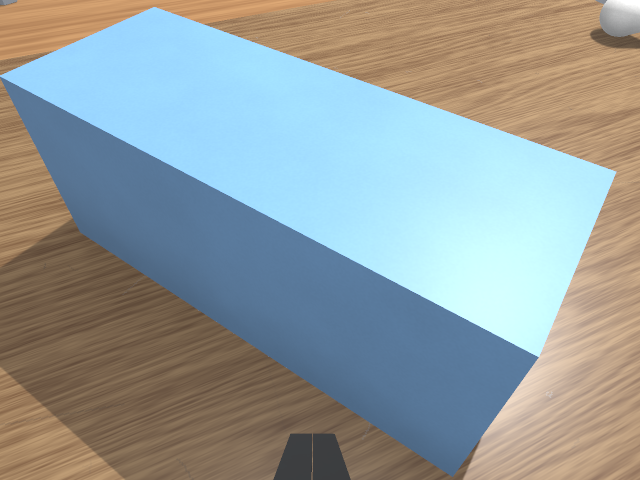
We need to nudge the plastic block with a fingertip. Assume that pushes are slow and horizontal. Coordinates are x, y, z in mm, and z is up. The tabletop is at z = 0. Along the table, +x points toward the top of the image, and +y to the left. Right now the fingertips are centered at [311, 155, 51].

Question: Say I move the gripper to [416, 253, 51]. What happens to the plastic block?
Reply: It slides along with almost no turn.

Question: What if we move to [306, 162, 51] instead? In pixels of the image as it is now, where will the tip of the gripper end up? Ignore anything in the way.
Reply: [277, 474]

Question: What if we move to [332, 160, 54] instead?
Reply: [293, 349]
